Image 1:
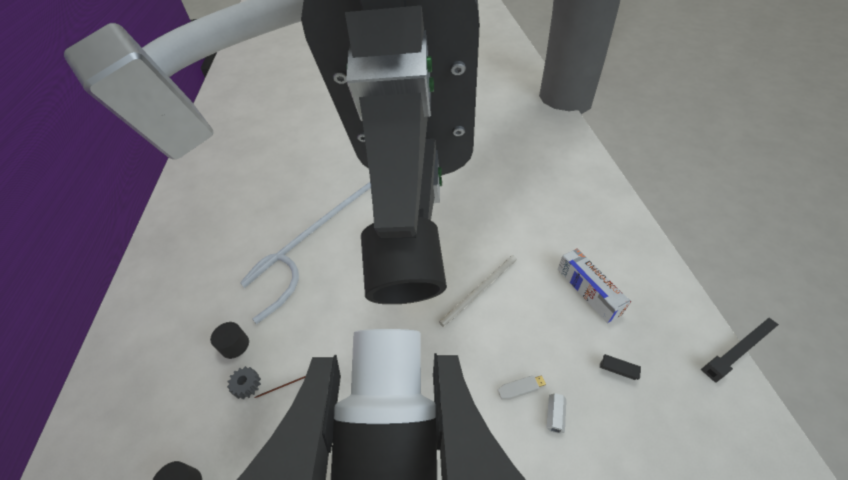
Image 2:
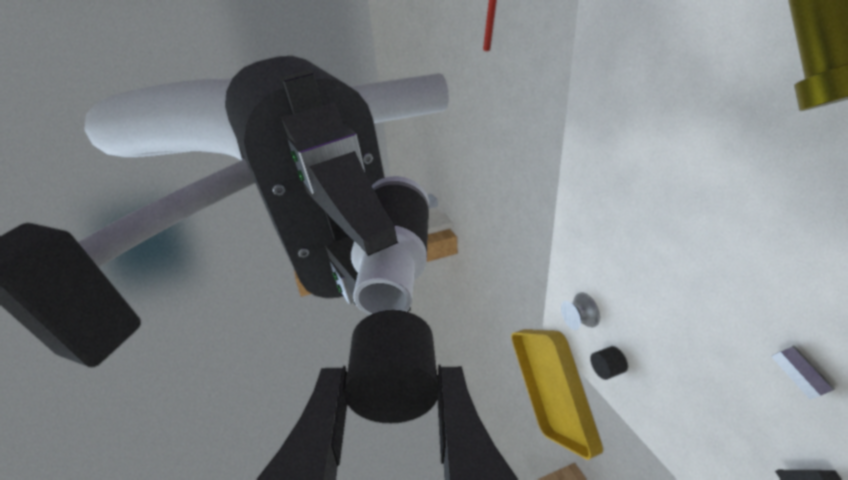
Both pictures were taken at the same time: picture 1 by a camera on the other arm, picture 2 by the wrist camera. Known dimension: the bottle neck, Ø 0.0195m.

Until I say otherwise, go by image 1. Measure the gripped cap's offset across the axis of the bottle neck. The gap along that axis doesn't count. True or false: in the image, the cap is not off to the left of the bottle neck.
True

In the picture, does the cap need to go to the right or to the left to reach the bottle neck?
It needs to go to the left.

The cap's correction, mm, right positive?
-5.6 mm

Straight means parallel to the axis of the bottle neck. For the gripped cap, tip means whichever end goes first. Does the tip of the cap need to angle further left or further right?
Further left

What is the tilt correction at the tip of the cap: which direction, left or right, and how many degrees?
Left, 6°

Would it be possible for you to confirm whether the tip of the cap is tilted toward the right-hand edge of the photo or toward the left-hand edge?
It is tilted toward the right-hand edge.

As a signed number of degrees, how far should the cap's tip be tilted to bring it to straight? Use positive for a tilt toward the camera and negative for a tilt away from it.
-6°

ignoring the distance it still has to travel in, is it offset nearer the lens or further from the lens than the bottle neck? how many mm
further from the lens, 3.6 mm

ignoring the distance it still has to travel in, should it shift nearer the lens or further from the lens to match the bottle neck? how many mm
nearer the lens, 3.6 mm

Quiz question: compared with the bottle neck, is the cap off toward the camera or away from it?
Away from it
